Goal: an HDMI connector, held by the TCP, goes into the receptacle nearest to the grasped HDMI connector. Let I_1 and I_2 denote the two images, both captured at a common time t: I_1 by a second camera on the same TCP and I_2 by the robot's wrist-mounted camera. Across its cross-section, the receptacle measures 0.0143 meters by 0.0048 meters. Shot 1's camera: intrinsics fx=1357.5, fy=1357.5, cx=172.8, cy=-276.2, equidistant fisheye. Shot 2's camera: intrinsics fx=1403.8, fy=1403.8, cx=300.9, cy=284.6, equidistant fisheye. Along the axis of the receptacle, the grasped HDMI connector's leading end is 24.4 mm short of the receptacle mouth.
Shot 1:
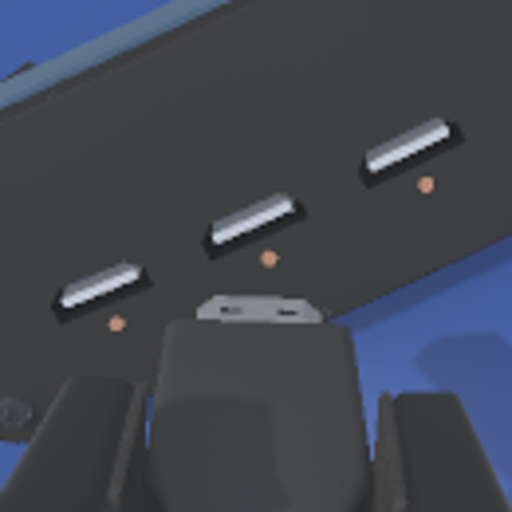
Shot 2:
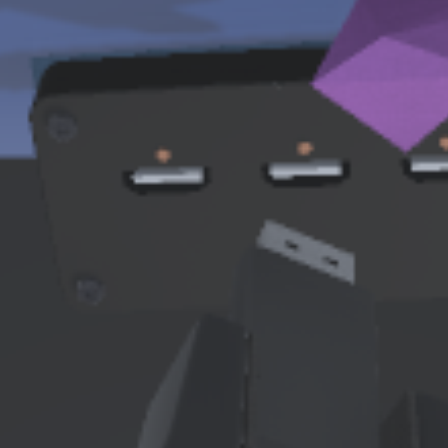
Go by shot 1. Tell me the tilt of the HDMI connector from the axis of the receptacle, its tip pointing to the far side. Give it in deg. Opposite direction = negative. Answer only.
-1
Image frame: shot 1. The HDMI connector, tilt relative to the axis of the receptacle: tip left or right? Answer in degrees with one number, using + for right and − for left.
-1
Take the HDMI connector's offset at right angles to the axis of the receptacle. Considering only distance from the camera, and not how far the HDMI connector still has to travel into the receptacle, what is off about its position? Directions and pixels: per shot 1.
It is too far from the camera
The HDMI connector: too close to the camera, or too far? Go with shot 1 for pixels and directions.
Too far
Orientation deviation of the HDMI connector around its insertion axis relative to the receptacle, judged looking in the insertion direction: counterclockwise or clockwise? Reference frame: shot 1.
clockwise
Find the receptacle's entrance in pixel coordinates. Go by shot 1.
(251, 224)
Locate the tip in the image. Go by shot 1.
(258, 314)
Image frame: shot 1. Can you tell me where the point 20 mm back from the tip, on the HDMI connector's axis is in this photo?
(258, 394)
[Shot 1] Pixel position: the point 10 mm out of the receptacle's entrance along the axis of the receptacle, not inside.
(249, 251)
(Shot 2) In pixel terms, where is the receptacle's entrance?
(306, 174)
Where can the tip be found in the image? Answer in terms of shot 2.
(304, 248)
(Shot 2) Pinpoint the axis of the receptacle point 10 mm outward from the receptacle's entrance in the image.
(306, 209)
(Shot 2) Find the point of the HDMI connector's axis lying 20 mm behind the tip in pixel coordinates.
(303, 331)
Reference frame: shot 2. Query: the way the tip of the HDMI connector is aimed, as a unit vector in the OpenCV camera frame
[0.01, -0.58, 0.81]
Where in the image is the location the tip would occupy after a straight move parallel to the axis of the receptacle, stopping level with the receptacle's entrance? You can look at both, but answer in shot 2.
(304, 159)
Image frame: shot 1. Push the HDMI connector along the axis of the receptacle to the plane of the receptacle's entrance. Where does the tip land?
(262, 242)
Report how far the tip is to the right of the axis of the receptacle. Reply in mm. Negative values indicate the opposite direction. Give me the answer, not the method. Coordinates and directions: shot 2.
-0.3
